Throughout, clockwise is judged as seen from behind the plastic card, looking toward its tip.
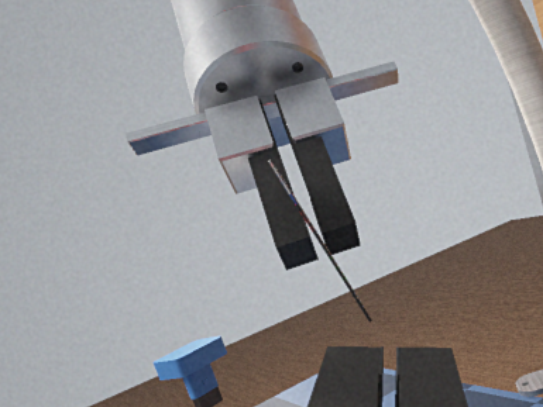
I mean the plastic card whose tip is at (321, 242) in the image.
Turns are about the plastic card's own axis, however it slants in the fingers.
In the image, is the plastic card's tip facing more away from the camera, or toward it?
Toward
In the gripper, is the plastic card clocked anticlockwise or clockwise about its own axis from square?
Clockwise
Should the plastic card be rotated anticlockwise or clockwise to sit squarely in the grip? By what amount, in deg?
Anticlockwise, 13°
